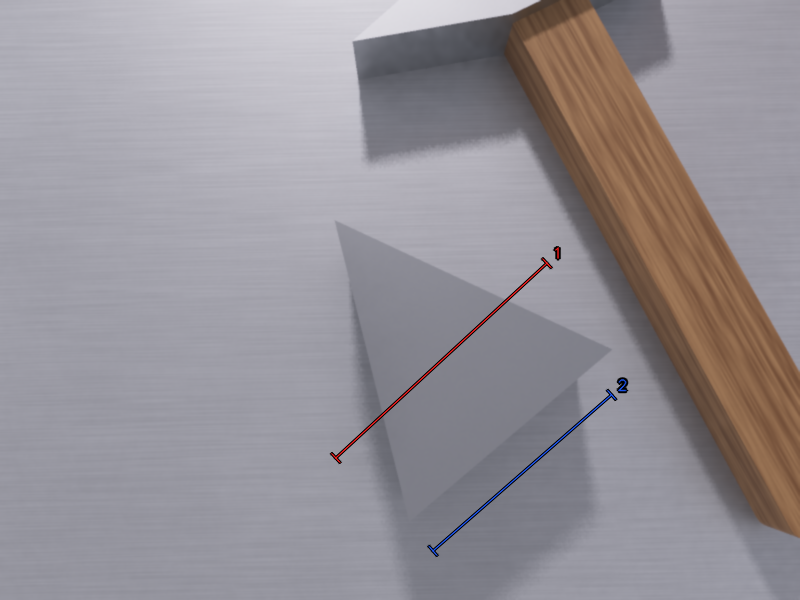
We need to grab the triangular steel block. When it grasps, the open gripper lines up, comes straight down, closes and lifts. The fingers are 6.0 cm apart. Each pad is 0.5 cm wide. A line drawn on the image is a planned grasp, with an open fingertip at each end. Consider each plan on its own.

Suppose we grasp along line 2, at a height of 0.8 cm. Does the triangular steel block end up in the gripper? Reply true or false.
false

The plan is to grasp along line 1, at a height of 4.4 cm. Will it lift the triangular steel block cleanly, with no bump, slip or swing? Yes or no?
No
